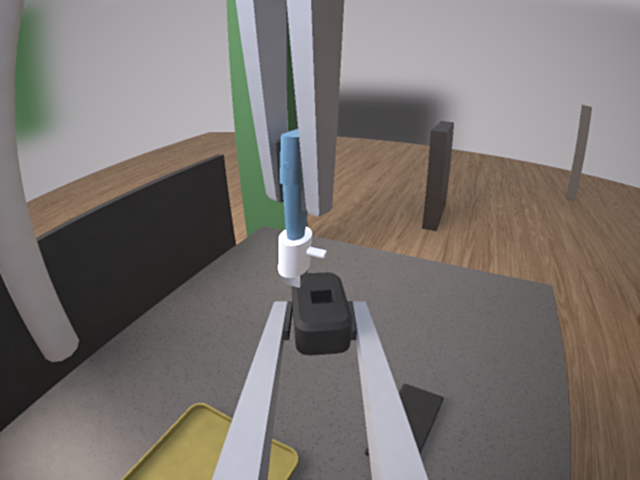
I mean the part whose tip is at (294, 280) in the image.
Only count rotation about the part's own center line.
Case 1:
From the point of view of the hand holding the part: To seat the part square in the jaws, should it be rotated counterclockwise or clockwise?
clockwise
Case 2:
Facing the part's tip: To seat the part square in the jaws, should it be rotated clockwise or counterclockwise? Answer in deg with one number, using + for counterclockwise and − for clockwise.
26.2
